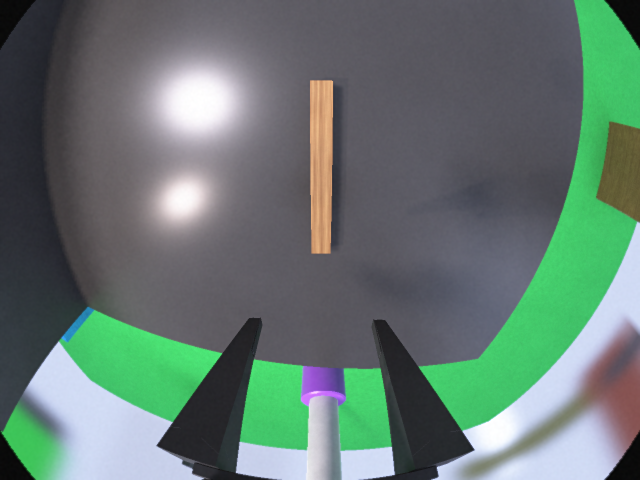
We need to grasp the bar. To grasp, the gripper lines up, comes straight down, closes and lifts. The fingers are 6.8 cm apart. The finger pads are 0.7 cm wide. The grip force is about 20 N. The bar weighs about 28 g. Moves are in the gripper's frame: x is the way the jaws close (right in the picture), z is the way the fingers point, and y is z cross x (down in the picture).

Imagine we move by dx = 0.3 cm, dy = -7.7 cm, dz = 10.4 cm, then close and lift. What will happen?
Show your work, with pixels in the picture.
Open fingertips: [284, 164] and [362, 166]
Their height above the table: 1.9 cm
Way in: clear.
Between the pads: nothing. They close 0.4 cm short of it.
Answer: The fingers miss it, and close on air.

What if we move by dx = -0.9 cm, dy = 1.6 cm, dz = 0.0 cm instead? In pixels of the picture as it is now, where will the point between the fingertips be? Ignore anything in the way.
[302, 339]

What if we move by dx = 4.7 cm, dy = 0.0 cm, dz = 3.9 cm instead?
[379, 285]

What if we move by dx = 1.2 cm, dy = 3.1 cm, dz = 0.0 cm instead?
[334, 352]

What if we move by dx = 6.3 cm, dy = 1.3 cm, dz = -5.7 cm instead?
[435, 407]

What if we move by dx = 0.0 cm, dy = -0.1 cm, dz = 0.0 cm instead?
[317, 323]

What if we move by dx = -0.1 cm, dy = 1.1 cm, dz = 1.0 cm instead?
[315, 323]

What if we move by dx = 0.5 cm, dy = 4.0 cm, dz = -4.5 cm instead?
[324, 417]
